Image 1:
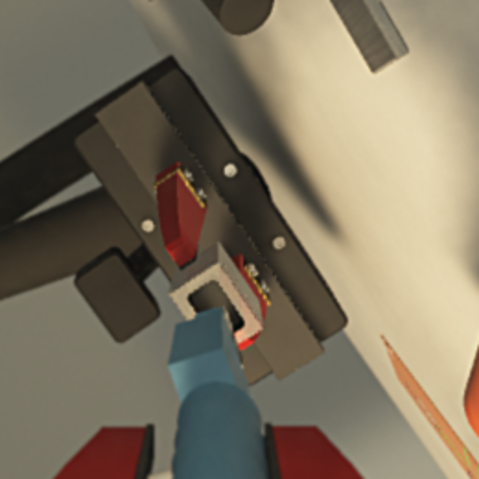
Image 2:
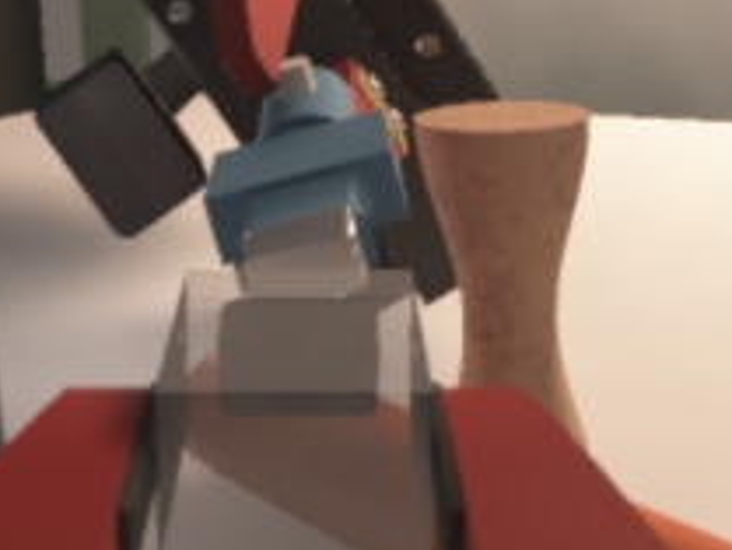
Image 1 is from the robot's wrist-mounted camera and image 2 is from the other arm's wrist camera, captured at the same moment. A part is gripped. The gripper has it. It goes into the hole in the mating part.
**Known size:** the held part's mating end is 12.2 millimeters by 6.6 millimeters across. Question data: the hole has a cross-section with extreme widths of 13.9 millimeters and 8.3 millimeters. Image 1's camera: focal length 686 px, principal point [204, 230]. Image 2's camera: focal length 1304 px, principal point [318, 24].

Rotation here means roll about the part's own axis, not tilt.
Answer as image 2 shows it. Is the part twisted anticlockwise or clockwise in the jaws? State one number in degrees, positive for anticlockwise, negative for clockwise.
-17.9
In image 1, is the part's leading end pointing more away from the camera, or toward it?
Away
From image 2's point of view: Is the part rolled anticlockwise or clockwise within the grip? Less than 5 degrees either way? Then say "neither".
Clockwise
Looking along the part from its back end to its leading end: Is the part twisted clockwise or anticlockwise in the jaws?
Anticlockwise
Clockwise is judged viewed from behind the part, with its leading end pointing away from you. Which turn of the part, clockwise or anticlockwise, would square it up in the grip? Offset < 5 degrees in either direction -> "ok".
Clockwise
